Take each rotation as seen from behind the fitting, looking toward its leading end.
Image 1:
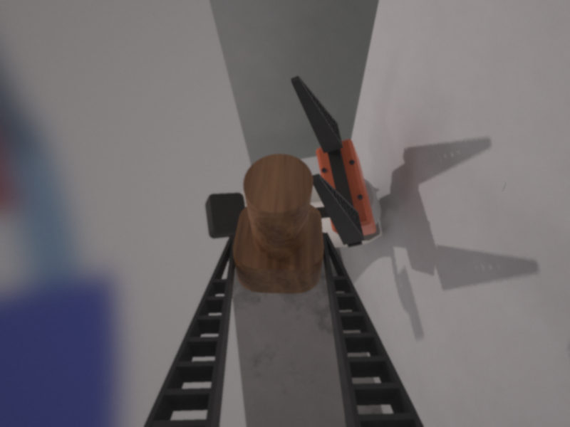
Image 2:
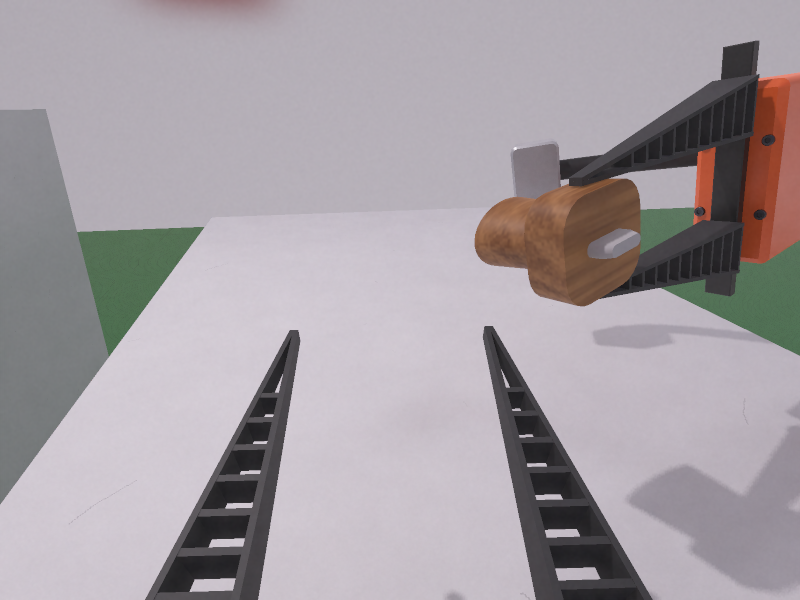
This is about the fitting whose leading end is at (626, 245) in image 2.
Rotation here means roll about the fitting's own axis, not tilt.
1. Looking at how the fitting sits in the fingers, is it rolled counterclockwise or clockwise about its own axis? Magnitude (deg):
Clockwise, 3°
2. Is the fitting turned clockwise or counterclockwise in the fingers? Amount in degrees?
Clockwise, 3°
